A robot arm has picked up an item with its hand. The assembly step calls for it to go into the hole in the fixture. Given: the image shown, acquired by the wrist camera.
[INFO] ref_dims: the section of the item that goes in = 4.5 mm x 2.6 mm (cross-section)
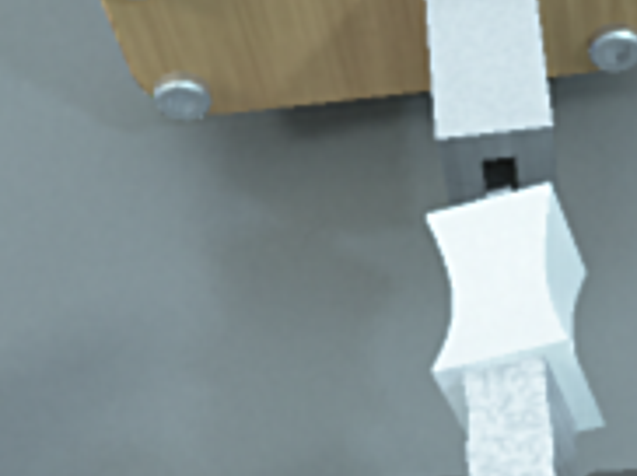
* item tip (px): (504, 204)
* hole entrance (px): (500, 175)
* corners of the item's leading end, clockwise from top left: (485, 192), (510, 186), (523, 215), (499, 221)
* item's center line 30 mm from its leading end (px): (524, 437)
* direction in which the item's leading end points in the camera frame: [-0.09, -0.76, 0.64]

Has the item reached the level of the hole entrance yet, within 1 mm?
no
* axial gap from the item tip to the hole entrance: 4.8 mm
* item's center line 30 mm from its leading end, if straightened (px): (530, 457)
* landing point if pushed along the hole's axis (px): (501, 168)
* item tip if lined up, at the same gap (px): (504, 211)

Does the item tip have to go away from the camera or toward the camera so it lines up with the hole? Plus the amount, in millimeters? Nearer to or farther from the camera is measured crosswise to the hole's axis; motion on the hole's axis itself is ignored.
away, 1.1 mm

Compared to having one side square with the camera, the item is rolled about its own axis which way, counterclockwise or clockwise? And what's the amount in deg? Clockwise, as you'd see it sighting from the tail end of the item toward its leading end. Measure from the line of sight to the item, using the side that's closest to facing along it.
Unclear from this view: probably between 3° counterclockwise and 33° counterclockwise. A closer look or another angle would help.

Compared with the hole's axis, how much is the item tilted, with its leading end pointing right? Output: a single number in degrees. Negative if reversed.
1

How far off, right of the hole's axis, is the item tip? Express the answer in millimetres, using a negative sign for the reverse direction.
0.1

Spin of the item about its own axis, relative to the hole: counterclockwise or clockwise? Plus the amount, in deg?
Can't tell exactly from this view: probably between 15° clockwise and 15° counterclockwise. I'd look again from closer, or from another side.

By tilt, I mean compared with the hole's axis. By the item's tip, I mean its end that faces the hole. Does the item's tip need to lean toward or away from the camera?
It needs to lean toward the camera.

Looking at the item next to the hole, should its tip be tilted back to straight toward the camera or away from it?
Its tip should be tilted back toward the camera.
